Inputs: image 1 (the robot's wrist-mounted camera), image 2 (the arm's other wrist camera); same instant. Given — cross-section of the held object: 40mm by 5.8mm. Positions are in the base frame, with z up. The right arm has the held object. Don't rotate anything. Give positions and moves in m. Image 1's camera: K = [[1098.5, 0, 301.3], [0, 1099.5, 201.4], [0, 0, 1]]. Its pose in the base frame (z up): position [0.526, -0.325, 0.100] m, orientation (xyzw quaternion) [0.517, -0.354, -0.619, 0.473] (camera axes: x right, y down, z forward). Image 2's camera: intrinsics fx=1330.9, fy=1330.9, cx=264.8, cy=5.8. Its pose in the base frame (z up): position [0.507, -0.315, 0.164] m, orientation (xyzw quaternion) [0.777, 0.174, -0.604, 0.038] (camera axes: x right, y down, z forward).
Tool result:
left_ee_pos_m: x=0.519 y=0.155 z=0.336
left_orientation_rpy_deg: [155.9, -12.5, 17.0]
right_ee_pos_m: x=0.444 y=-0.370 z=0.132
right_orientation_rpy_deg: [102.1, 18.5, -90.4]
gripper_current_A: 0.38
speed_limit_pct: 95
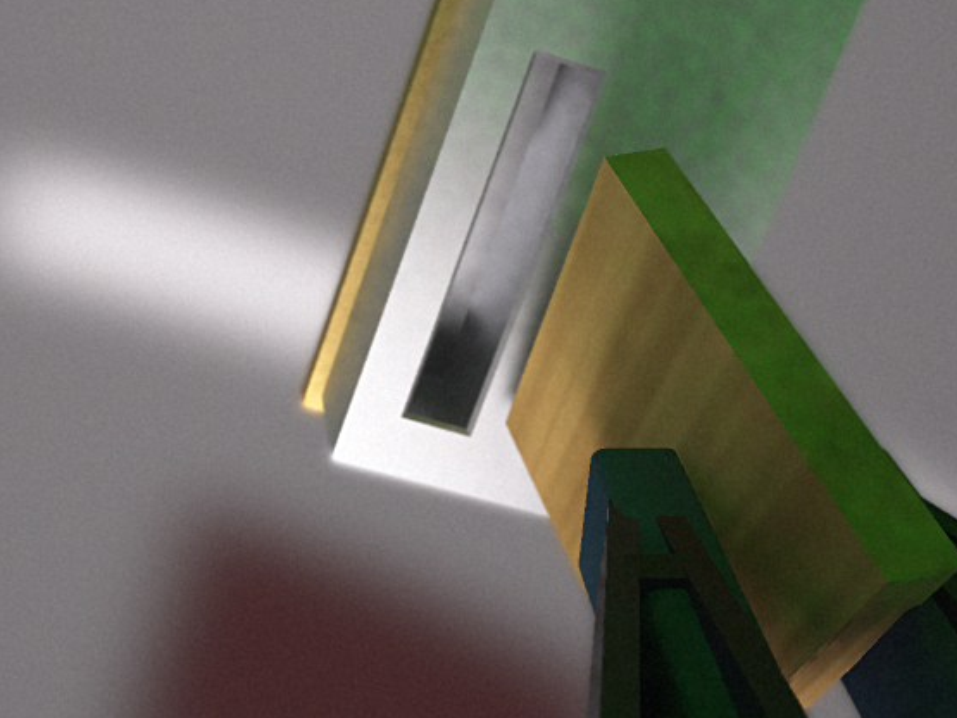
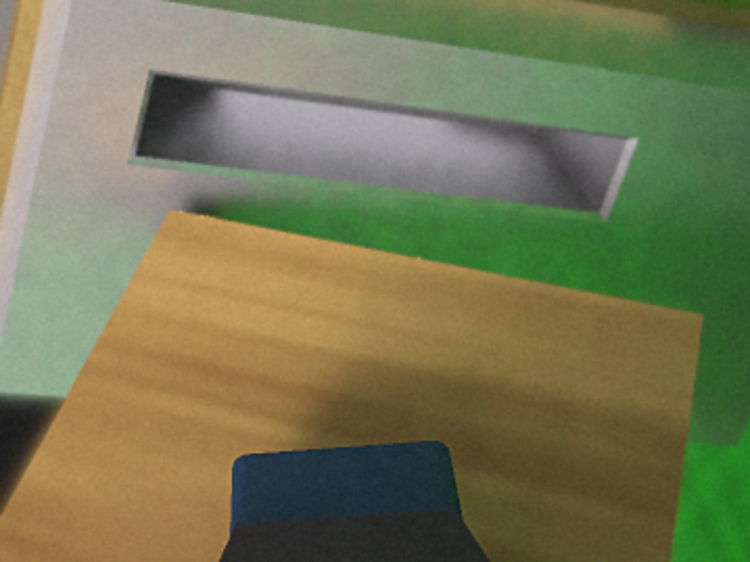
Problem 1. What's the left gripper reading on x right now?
0.519

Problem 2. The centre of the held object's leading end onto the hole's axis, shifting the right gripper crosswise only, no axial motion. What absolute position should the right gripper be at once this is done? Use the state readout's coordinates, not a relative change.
x=0.444 y=-0.365 z=0.132

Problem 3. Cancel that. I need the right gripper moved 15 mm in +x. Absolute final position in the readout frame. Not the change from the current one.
x=0.459 y=-0.370 z=0.132

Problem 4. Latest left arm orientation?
[155.9, -12.5, 17.0]
